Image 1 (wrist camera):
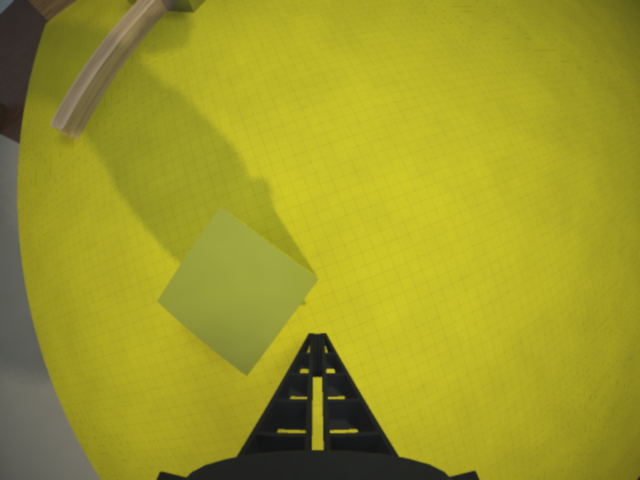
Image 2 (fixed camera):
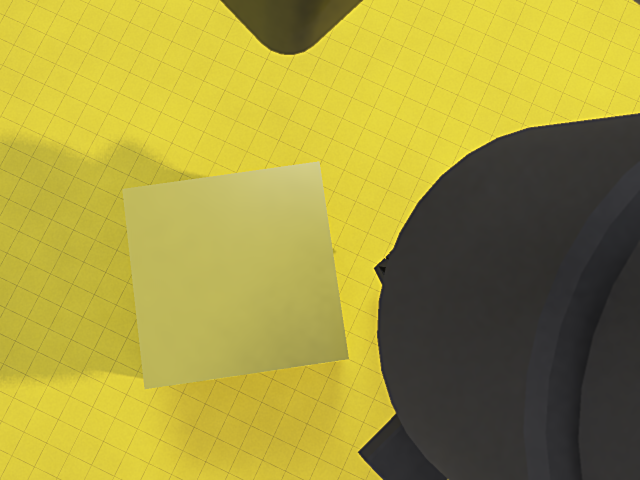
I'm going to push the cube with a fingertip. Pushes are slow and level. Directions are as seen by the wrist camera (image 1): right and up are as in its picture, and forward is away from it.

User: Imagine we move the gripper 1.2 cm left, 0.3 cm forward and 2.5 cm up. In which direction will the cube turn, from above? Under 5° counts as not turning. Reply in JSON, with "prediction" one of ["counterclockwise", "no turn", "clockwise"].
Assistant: {"prediction": "counterclockwise"}

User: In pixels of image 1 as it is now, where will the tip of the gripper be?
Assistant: (296, 291)

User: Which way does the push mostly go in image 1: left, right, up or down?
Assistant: up
